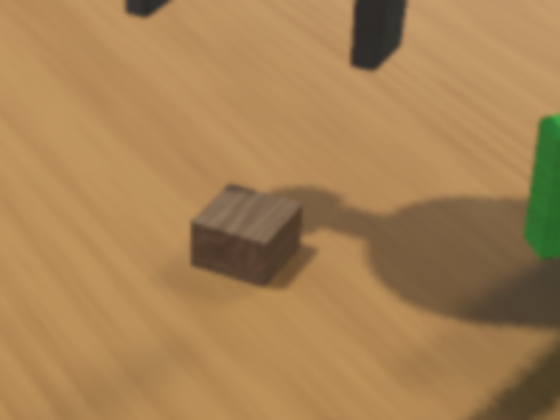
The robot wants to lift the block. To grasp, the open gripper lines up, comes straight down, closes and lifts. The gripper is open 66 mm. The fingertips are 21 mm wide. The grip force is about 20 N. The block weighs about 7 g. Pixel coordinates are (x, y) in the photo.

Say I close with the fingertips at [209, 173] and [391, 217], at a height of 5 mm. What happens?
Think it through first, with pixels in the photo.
Way in: clear.
Between the pads: nothing. They close 9 mm to the side of it.
Answer: The fingers miss it, and close on air.
